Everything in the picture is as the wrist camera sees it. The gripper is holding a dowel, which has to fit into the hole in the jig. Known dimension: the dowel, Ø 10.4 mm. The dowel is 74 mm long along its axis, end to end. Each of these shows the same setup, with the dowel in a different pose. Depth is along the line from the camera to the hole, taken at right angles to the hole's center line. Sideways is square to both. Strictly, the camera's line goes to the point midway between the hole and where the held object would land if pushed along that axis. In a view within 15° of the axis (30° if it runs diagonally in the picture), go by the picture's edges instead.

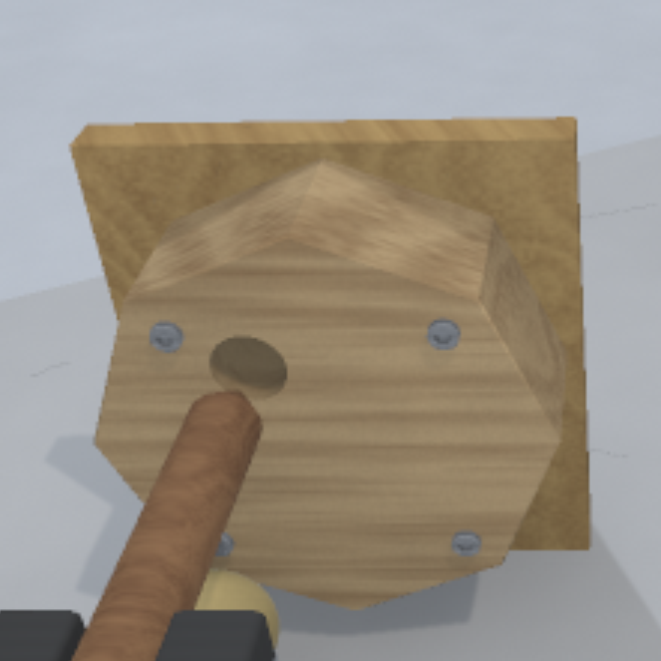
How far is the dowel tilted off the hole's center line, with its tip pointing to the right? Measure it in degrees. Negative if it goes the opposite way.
0

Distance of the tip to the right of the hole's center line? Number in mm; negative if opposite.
0

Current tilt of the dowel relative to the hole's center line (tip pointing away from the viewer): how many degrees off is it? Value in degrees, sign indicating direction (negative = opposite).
0

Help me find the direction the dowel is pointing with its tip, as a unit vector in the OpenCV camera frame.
[0.03, -0.57, 0.82]

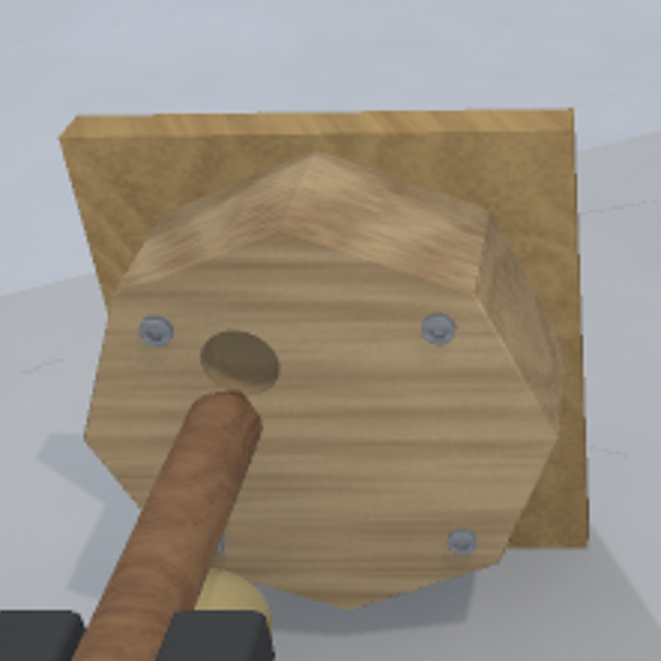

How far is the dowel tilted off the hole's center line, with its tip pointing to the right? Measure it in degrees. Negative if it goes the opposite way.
0

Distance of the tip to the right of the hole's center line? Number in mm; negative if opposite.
1

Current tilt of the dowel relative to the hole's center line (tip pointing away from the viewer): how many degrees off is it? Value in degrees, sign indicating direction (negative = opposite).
0

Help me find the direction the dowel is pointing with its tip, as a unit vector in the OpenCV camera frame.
[0.03, -0.57, 0.82]

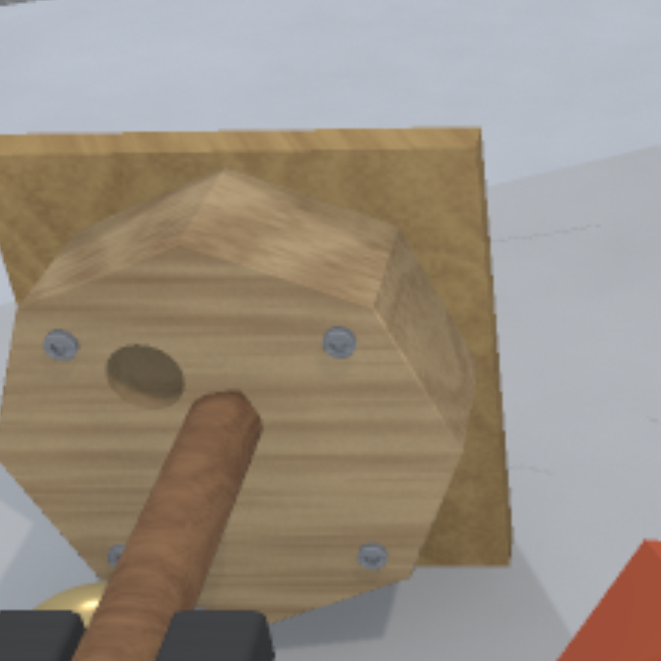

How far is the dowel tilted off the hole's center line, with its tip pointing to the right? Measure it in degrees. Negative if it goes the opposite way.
-1

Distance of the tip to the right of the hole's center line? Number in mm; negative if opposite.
13

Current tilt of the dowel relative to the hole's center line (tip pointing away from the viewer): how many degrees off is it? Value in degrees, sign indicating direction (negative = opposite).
-1

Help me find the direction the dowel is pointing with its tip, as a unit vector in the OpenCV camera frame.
[0.03, -0.57, 0.82]

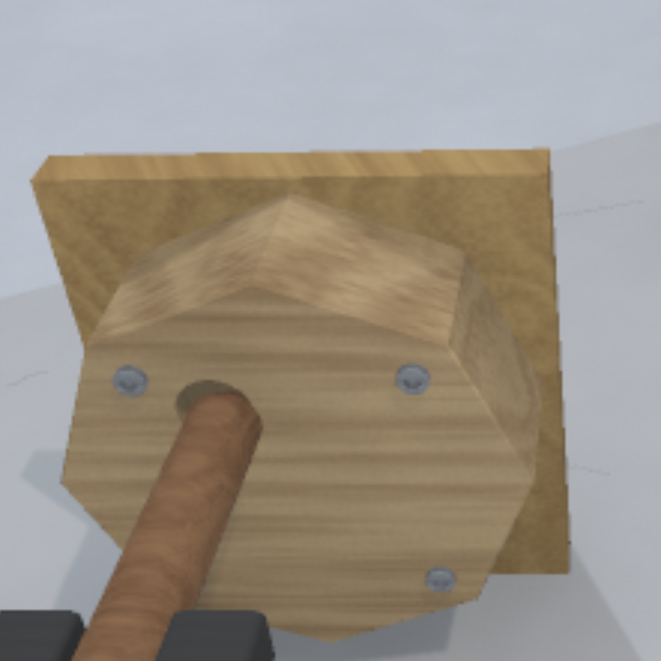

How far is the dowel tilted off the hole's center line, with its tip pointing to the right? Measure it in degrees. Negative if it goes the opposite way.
1

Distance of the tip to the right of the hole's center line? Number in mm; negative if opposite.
2

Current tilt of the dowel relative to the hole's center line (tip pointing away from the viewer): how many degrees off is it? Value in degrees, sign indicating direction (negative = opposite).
2

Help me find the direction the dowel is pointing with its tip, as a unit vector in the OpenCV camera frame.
[0.03, -0.57, 0.82]

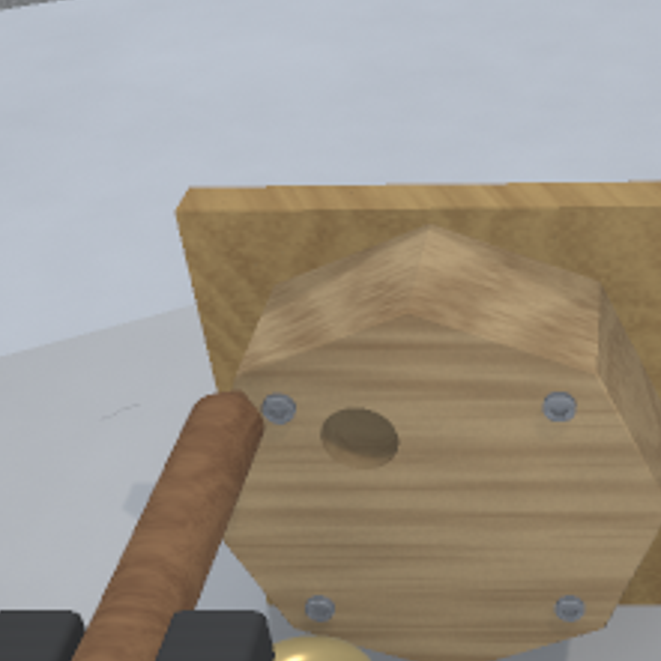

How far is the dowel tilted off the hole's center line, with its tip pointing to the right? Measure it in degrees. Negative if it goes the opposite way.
0

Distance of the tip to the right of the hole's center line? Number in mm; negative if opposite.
-18

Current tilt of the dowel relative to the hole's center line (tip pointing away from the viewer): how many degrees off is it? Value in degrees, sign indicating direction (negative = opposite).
0

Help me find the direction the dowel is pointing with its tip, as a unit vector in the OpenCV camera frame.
[0.03, -0.57, 0.82]

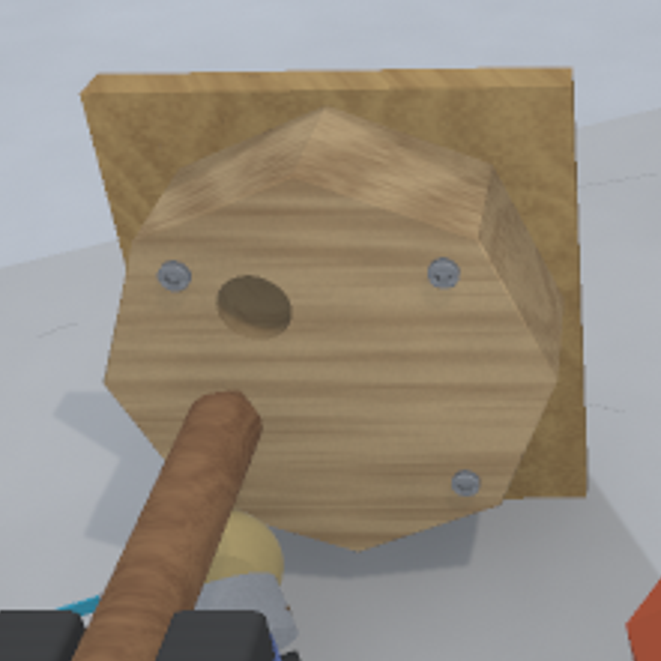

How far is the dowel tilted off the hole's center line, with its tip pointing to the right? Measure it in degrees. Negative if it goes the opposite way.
0

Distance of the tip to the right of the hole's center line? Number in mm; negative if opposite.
3

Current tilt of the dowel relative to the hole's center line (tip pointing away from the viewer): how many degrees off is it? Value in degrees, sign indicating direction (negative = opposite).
0

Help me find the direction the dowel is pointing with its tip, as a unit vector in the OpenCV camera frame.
[0.03, -0.57, 0.82]

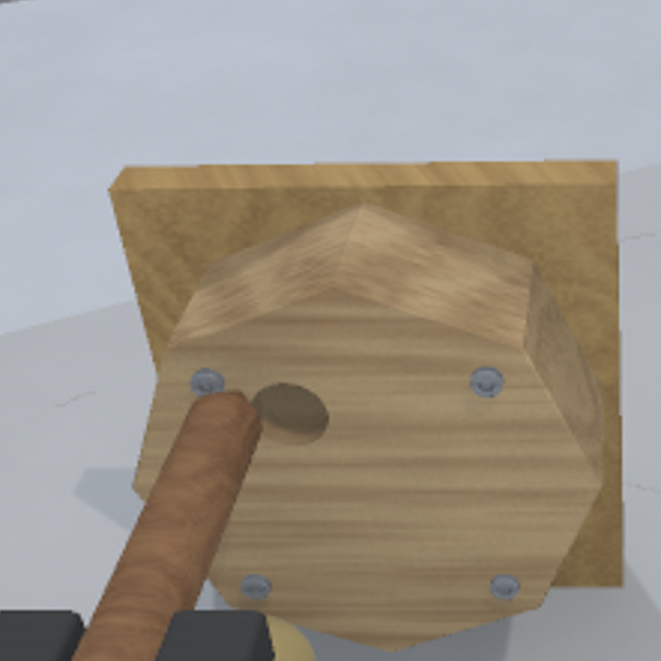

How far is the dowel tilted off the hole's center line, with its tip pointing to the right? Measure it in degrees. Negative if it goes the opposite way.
0

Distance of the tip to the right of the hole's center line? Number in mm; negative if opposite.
-8

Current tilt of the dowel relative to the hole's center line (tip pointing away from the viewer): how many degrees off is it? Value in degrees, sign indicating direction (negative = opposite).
0

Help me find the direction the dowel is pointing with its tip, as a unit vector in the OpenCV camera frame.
[0.03, -0.57, 0.82]

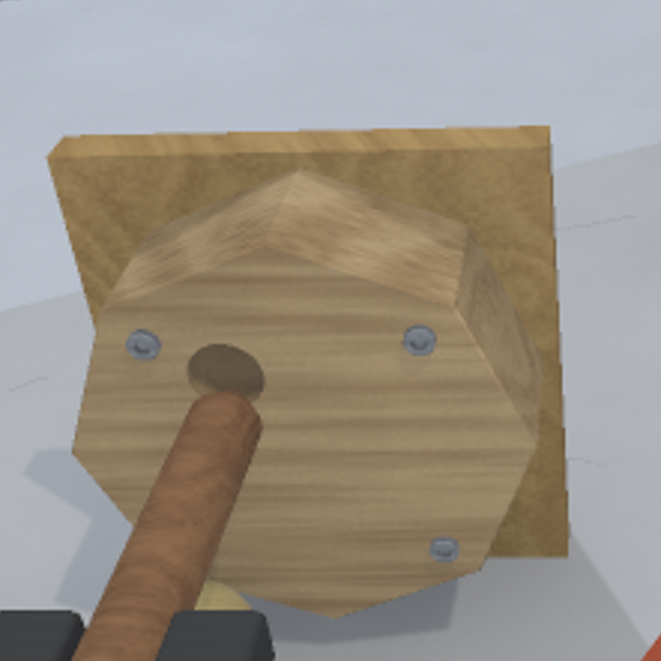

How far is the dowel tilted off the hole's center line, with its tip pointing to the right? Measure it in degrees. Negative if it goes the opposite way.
0

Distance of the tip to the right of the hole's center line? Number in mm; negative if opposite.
3

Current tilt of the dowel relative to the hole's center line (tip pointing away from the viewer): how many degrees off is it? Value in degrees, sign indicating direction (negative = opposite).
-1

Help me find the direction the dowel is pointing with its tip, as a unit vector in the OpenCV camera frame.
[0.03, -0.57, 0.82]
